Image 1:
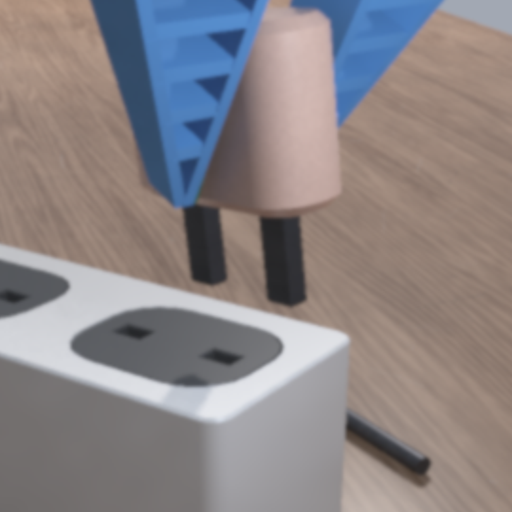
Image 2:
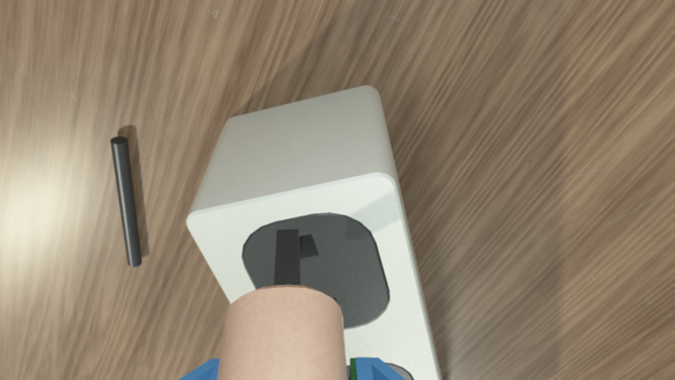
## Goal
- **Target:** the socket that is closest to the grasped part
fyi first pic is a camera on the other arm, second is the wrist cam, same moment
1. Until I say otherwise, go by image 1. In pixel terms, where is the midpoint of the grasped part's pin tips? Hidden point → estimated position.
[247, 291]

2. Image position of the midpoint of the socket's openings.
[176, 343]

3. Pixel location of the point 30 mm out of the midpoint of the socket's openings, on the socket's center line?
[172, 196]

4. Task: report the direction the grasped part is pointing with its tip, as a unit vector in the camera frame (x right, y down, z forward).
[0.10, 0.89, 0.44]

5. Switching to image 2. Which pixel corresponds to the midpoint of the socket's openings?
[318, 279]

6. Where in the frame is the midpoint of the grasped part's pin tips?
[292, 276]

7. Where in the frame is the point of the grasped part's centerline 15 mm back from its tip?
[291, 342]

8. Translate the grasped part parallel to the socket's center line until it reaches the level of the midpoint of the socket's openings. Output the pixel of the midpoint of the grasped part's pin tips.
[297, 230]

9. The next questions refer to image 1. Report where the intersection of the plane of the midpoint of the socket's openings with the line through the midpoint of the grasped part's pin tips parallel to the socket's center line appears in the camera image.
[246, 362]

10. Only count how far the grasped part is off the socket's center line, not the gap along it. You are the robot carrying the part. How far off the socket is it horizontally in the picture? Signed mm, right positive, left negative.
+13.7 mm

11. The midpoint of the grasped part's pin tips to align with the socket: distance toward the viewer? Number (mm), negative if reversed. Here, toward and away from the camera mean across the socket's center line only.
-9.4

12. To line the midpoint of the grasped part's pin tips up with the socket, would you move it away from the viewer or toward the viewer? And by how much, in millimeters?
Away, 9.4 mm

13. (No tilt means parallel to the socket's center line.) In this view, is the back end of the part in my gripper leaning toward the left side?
Yes

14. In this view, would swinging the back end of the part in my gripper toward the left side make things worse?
Yes

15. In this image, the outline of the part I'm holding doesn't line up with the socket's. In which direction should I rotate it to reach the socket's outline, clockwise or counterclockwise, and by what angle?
Counterclockwise, 14°.

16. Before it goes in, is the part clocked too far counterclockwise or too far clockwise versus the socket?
clockwise

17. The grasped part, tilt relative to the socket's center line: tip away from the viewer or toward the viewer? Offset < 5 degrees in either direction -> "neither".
neither

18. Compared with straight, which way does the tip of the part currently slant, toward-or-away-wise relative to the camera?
Toward the camera

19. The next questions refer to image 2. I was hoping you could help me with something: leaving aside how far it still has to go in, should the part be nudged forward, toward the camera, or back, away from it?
back

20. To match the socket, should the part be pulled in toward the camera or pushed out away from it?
Pushed out

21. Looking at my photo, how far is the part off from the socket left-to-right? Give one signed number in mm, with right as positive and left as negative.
-5.9 mm

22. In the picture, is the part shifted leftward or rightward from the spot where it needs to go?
It's shifted leftward.
